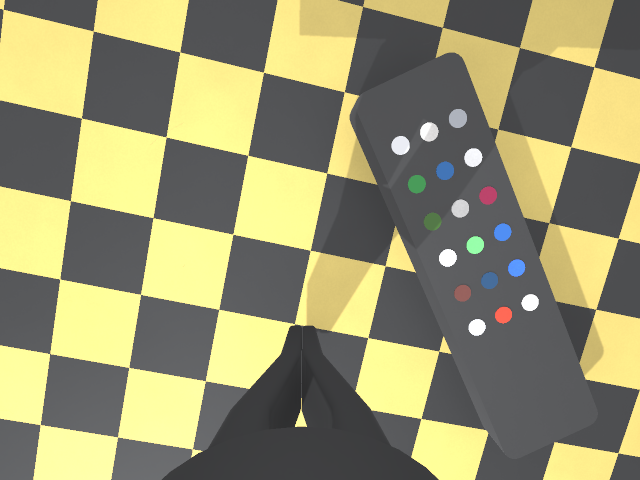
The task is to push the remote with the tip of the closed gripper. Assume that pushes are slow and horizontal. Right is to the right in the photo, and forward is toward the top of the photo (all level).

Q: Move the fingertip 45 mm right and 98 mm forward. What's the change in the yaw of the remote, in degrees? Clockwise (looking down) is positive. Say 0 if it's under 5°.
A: 16
